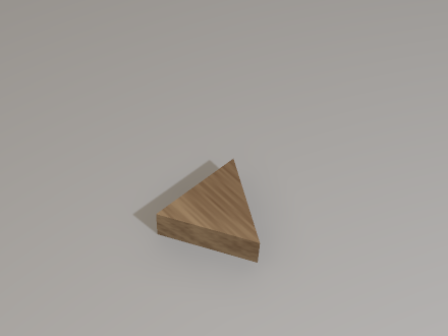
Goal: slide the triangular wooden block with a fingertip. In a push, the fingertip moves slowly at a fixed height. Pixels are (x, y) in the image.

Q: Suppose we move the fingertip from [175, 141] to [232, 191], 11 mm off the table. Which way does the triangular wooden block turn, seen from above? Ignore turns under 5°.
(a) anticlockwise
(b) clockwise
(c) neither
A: b
